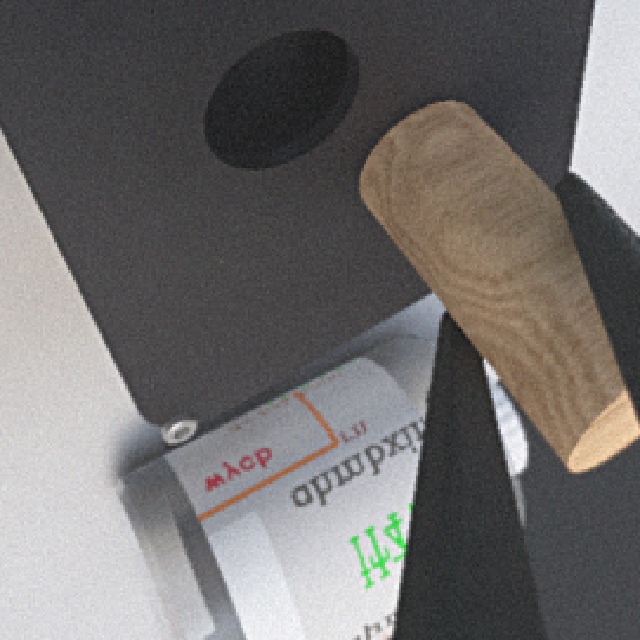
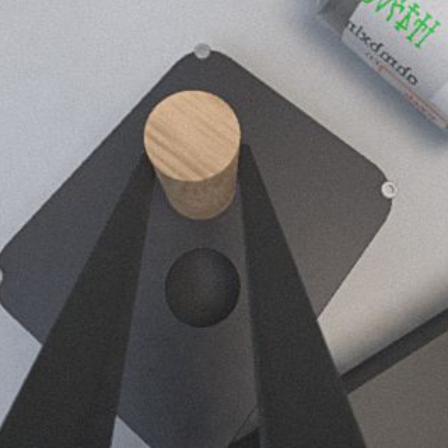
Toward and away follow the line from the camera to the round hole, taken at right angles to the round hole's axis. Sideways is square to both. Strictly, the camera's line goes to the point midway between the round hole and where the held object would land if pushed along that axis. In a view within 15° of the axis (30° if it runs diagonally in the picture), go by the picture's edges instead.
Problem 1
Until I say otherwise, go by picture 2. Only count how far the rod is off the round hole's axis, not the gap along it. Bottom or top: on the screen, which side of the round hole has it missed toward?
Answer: top
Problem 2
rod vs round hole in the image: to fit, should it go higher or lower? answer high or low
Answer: low
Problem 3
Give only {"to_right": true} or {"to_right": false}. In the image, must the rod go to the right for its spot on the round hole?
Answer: {"to_right": true}
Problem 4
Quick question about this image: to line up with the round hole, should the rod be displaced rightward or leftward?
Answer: It should be displaced rightward.
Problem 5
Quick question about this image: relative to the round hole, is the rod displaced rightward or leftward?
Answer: It's displaced leftward.
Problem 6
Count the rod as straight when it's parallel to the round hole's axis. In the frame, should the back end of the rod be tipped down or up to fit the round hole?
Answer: down
